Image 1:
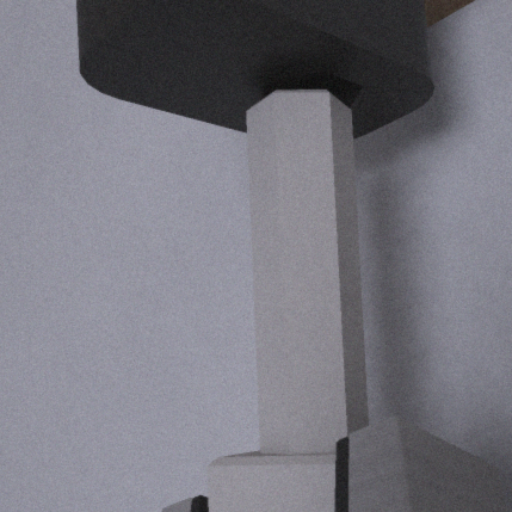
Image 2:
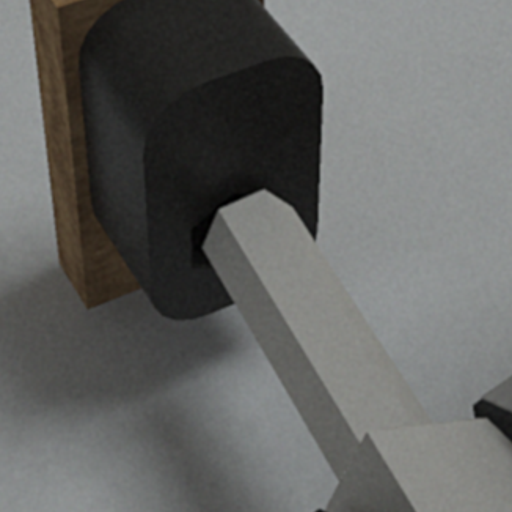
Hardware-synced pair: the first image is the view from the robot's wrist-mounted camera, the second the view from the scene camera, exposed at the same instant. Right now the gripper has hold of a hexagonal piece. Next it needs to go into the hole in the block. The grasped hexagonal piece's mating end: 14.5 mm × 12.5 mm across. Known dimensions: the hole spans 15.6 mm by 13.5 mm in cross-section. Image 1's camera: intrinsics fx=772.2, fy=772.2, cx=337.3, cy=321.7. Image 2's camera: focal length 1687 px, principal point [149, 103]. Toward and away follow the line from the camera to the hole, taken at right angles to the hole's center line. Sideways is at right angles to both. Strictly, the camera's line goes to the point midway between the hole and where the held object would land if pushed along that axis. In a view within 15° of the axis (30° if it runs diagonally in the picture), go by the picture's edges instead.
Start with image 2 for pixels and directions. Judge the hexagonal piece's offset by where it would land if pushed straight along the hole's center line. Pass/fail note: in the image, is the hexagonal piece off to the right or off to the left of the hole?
Off to the right
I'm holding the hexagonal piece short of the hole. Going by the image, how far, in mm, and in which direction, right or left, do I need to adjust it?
2.0 mm, left
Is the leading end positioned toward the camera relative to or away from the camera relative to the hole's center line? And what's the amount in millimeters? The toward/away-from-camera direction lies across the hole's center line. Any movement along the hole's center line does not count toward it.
Toward, 2.6 mm
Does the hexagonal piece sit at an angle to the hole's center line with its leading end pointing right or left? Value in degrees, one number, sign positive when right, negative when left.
+3.8
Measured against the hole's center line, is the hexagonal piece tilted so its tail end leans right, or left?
Left
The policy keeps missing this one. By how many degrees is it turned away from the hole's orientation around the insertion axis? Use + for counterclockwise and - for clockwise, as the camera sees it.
-21.1°
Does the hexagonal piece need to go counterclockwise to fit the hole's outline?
Yes
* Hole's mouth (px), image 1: [310, 100]
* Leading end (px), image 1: [299, 106]
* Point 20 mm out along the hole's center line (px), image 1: [324, 236]
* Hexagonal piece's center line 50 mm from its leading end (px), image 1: [316, 475]
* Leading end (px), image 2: [245, 224]
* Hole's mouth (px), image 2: [234, 232]
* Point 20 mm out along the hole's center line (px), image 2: [302, 325]
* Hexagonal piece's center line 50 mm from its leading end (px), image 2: [412, 494]
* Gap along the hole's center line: 2.1 mm
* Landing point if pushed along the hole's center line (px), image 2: [239, 215]
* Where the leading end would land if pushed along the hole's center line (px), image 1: [297, 92]
